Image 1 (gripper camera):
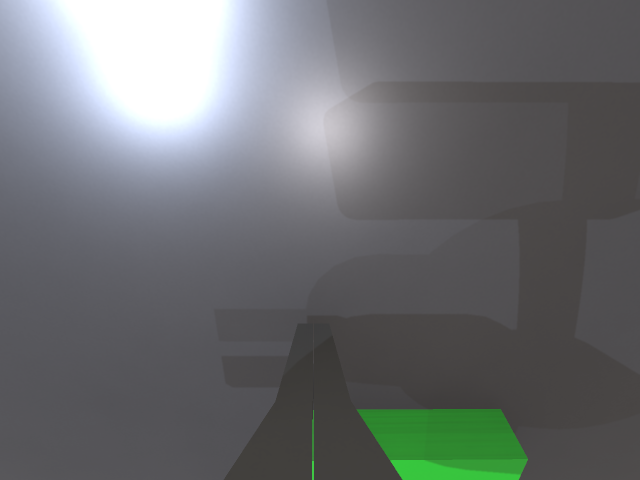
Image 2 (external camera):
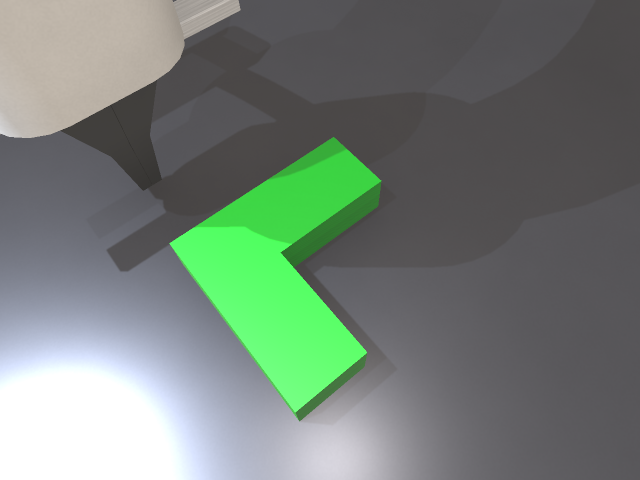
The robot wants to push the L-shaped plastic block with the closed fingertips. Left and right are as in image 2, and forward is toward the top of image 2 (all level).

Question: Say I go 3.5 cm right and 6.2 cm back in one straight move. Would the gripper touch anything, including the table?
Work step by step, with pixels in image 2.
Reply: Path of the gripper's tip: (149, 180) to (219, 325)
Height above the table: 0.5 cm to 0.5 cm
After 3.5 cm, a finger hits the L-shaped plastic block at (191, 230).
Answer: Yes
